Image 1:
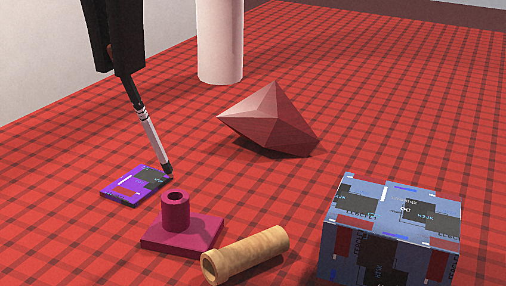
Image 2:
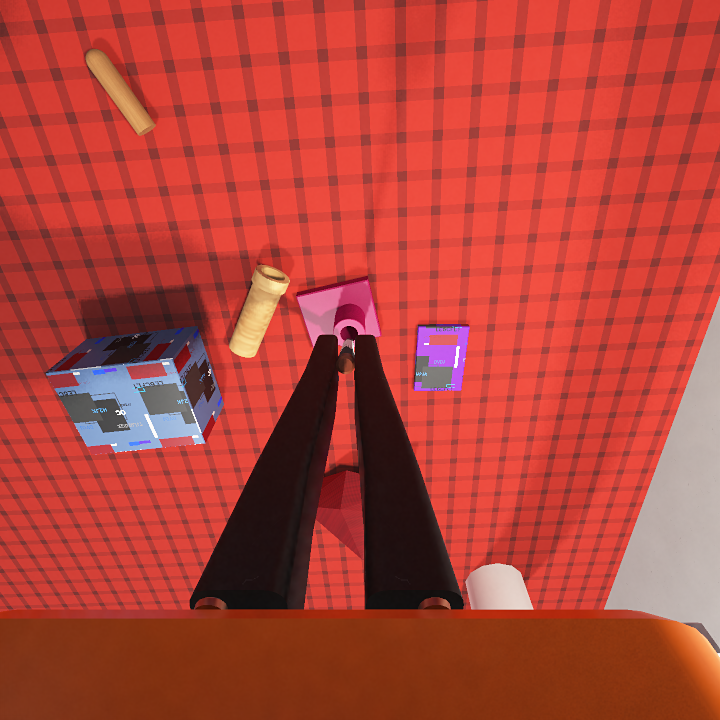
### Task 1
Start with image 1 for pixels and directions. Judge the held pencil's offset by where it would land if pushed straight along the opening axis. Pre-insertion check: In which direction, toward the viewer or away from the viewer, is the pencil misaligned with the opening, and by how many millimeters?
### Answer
Toward the viewer, 1.6 mm
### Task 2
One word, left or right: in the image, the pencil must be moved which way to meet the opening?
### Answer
right
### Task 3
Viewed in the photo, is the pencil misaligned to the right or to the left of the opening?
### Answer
Left
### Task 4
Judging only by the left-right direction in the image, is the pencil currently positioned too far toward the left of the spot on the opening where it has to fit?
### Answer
Yes
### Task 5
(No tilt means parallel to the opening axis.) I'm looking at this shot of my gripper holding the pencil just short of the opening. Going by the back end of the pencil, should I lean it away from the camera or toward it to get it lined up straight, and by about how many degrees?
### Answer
Away from the camera, 19°
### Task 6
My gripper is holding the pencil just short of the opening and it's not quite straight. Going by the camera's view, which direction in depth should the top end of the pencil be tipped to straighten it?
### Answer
Away from the camera
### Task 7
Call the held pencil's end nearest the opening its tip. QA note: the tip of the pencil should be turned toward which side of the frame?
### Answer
Left
